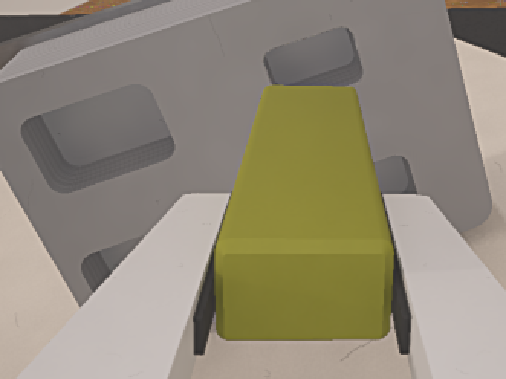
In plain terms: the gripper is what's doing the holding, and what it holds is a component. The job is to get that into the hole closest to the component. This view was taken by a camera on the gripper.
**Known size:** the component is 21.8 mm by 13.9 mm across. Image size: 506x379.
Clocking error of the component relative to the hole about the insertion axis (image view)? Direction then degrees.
CW 19 deg
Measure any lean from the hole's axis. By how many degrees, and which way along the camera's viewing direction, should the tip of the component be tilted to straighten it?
9° toward the camera
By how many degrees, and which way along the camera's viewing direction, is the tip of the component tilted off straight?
9° away from the camera
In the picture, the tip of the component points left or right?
right
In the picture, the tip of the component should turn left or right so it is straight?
left
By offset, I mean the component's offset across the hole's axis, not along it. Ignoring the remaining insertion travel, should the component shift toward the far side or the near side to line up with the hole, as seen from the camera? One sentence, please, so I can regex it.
It should shift toward the near side.
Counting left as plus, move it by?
-4.4 mm
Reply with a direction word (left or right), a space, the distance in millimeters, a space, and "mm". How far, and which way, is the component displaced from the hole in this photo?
left 4.4 mm
